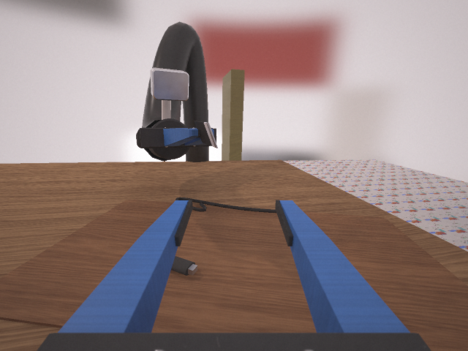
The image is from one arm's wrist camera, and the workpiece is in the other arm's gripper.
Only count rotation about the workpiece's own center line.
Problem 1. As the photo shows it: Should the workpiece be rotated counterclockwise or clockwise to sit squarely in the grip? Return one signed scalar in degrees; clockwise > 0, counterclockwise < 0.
21
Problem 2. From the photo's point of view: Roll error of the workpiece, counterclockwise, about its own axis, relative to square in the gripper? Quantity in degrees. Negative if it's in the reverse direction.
21
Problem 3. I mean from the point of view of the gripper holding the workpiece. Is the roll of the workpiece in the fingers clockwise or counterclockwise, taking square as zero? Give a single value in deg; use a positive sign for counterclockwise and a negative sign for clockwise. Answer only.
-21
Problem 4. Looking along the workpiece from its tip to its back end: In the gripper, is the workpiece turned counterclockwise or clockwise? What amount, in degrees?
Counterclockwise, 21 degrees
